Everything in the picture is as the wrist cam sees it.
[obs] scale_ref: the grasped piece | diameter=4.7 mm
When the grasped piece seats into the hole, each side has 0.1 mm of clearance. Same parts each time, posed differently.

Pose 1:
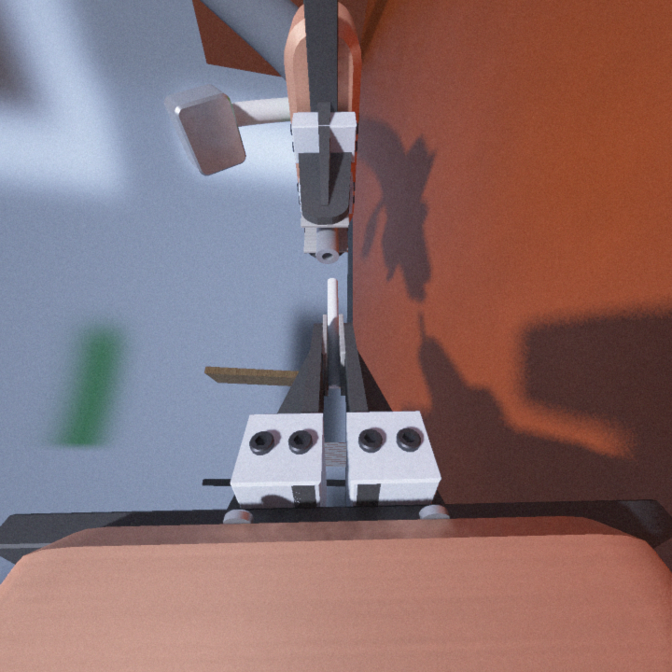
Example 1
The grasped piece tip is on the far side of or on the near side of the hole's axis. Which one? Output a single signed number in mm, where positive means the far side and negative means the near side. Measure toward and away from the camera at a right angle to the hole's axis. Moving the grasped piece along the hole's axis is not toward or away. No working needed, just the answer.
10.3
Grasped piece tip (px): (332, 280)
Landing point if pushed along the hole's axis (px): (332, 271)
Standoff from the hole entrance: 5.2 mm

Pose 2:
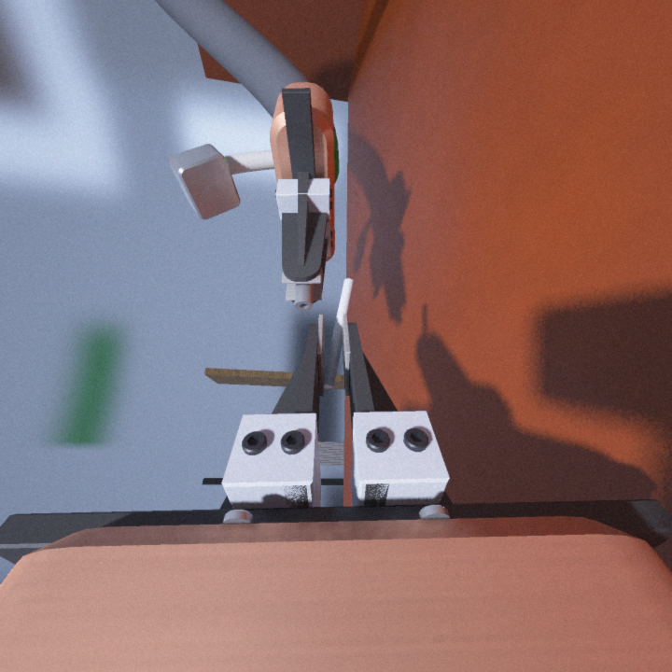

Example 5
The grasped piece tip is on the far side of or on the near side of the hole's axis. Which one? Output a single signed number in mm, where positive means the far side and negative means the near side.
-24.5
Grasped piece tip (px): (349, 281)
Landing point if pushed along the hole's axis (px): (349, 278)
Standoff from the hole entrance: 1.3 mm

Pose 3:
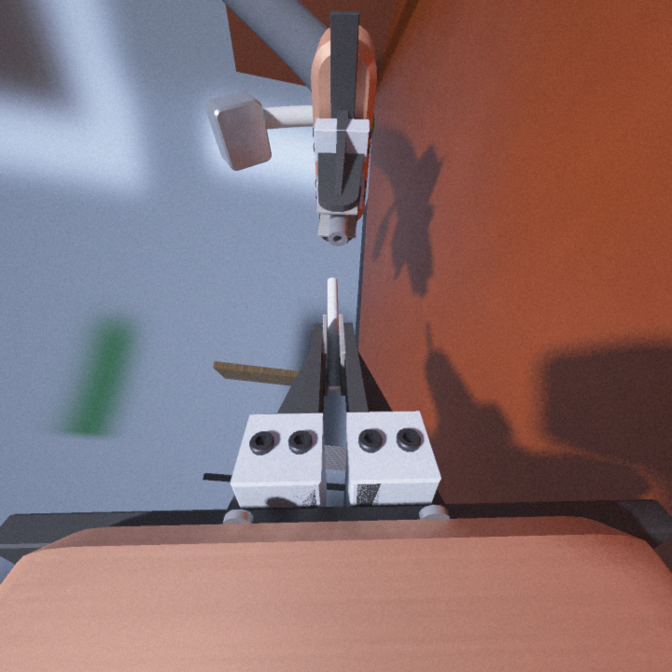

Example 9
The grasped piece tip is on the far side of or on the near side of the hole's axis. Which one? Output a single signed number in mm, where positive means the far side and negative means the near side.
-2.9
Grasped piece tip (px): (332, 280)
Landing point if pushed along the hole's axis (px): (335, 234)
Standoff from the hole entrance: 28.3 mm
